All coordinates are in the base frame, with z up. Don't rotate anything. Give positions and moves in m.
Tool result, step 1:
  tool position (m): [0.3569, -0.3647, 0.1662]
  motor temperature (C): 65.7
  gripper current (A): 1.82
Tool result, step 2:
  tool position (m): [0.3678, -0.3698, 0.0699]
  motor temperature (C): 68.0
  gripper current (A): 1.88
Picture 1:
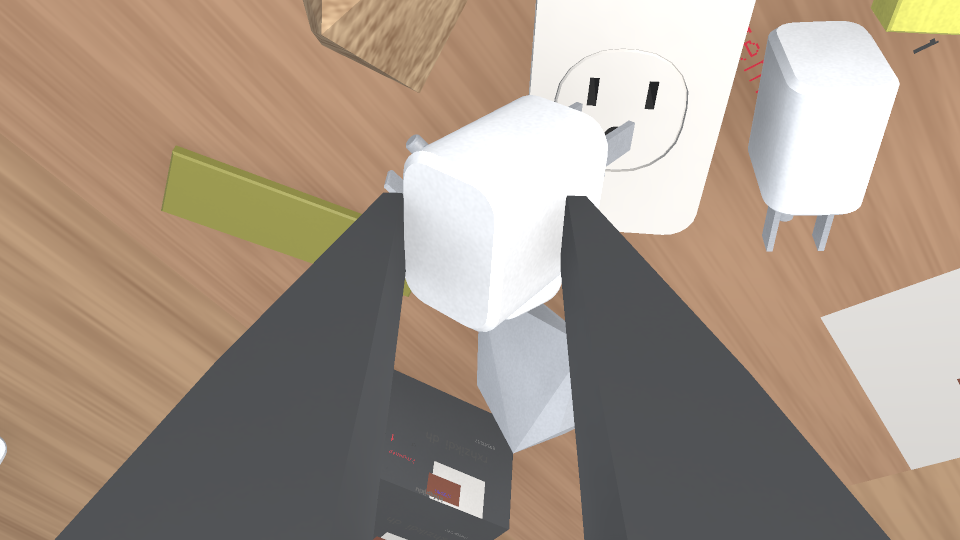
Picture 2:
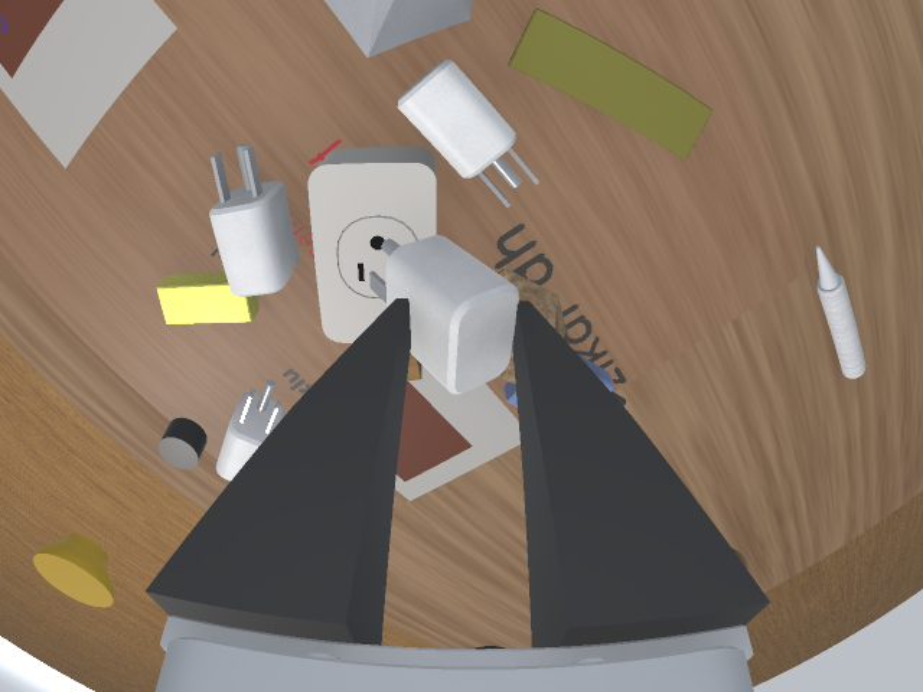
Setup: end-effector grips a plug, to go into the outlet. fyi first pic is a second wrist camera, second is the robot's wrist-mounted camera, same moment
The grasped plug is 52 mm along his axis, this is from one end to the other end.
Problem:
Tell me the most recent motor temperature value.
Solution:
68.0 C
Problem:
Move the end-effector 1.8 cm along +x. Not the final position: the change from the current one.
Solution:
[0.0180, 0.0000, 0.0000]
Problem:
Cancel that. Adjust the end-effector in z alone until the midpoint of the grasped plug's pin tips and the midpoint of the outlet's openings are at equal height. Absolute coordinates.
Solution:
[0.3678, -0.3698, 0.0613]
